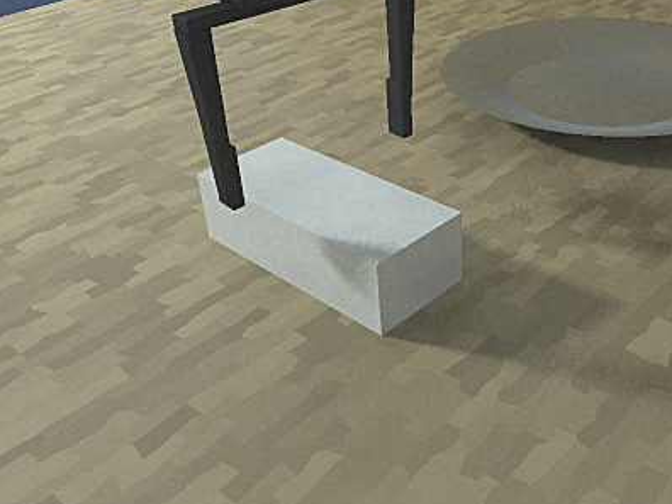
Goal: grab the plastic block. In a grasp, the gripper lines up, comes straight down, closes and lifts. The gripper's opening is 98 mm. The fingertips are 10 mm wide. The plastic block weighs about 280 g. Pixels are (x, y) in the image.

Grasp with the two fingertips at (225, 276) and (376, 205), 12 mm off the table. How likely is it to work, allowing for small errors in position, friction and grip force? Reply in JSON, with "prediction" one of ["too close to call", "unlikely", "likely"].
{"prediction": "likely"}
